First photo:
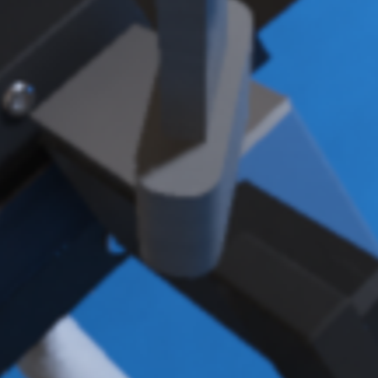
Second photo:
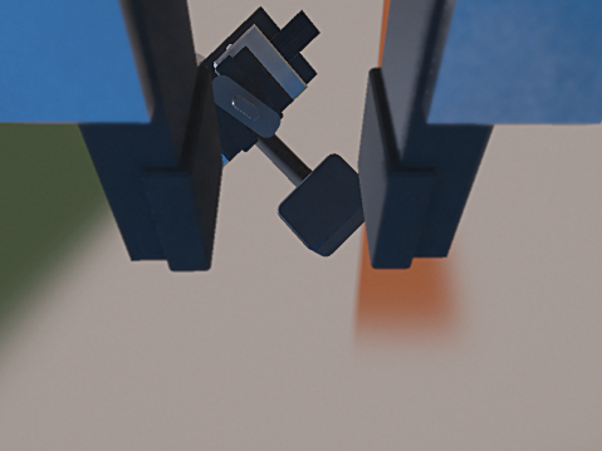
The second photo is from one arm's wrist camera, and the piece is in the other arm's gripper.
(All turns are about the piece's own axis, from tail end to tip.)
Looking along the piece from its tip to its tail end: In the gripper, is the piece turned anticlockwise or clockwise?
Anticlockwise

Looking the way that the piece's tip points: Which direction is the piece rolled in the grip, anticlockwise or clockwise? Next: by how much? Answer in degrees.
Clockwise, 11.5°

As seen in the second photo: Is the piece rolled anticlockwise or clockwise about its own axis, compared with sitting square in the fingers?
Anticlockwise
